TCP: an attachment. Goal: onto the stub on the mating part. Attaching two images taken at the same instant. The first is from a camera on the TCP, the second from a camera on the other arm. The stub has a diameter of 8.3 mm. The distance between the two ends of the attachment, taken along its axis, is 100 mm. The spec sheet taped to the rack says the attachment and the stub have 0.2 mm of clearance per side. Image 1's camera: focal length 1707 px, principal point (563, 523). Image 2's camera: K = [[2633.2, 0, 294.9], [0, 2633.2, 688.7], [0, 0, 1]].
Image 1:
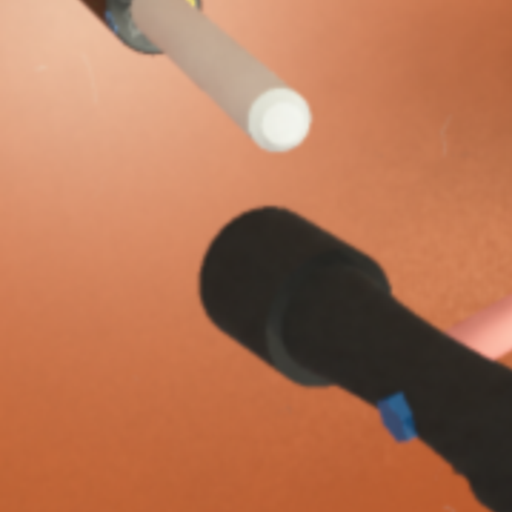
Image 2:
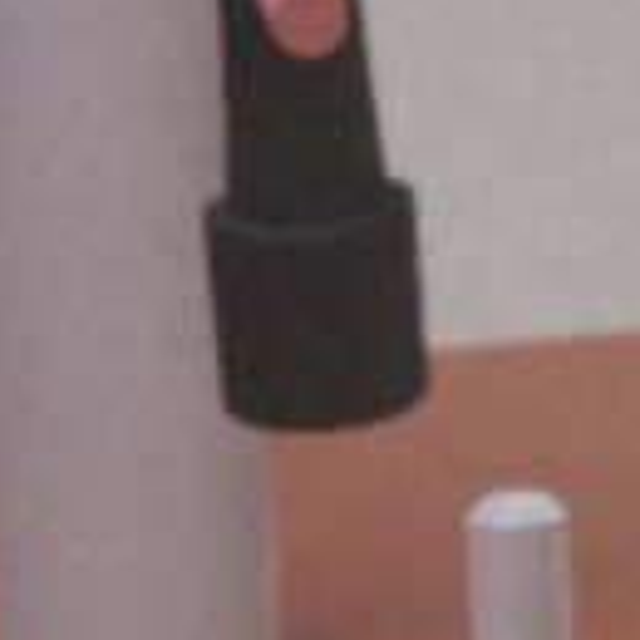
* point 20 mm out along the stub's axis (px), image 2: (505, 257)
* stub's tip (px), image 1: (282, 123)
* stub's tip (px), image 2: (515, 499)
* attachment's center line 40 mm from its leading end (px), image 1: (439, 389)
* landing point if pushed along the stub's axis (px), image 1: (240, 250)
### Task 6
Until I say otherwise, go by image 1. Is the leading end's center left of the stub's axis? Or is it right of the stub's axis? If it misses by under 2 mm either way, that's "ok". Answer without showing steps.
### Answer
left
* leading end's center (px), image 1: (260, 273)
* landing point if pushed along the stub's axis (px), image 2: (331, 490)
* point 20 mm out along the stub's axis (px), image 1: (337, 173)
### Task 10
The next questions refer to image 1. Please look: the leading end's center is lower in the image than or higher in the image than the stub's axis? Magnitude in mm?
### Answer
lower, 16.1 mm
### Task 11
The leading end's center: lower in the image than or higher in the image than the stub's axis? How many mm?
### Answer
lower, 16.1 mm
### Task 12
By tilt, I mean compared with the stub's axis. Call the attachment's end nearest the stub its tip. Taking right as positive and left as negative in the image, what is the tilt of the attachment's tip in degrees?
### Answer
-11.5°
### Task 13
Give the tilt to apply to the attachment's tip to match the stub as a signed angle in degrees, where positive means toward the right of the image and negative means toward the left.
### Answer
+11.5°
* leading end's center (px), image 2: (326, 396)
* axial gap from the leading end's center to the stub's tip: 8.2 mm
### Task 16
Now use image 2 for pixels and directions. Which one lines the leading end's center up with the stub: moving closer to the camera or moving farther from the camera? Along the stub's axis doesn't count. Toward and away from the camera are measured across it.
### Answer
closer
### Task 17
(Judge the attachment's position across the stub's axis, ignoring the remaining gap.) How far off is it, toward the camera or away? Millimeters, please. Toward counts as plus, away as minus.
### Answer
-8.3 mm
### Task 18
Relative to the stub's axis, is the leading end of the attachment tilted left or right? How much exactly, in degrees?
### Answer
right, 1.3°
